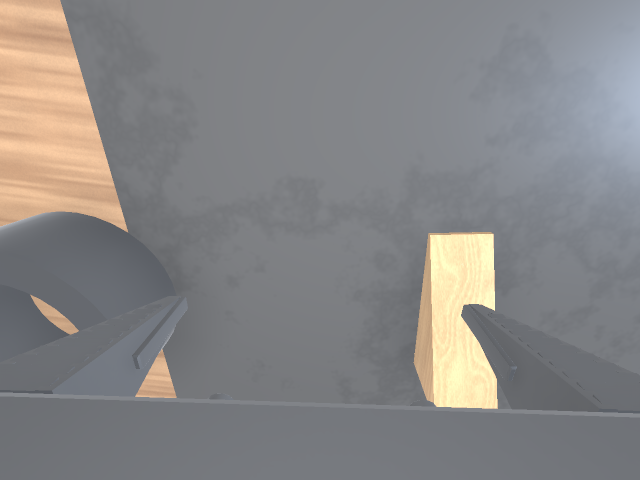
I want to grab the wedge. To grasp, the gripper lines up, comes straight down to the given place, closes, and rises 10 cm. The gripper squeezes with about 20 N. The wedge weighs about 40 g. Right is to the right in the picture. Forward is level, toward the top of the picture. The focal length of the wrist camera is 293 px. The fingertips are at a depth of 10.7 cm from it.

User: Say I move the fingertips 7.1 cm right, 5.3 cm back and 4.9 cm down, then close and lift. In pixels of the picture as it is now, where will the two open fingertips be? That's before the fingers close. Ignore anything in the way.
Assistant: (359, 332) and (532, 337)

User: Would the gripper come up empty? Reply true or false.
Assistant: false
